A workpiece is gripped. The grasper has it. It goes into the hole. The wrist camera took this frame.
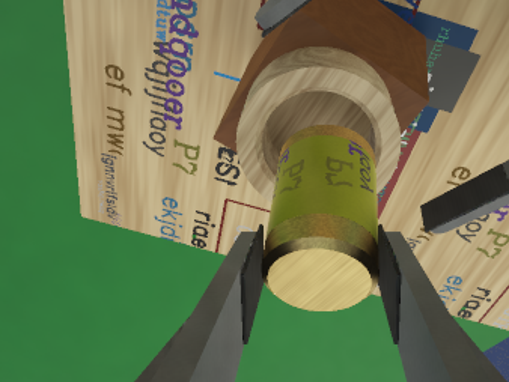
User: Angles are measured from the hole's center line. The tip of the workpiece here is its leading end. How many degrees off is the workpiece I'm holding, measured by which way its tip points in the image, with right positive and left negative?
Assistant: 3.2°
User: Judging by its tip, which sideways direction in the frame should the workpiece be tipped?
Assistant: Left
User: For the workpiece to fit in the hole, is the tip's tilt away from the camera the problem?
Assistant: No
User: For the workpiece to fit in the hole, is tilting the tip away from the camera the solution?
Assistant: Yes
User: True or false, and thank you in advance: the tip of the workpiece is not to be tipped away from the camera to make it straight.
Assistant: False
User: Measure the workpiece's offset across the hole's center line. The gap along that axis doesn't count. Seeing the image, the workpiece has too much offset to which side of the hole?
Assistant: The right
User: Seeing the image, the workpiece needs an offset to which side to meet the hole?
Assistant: The left
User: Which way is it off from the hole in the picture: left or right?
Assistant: Right
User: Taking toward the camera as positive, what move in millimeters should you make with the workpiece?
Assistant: 1.1 mm
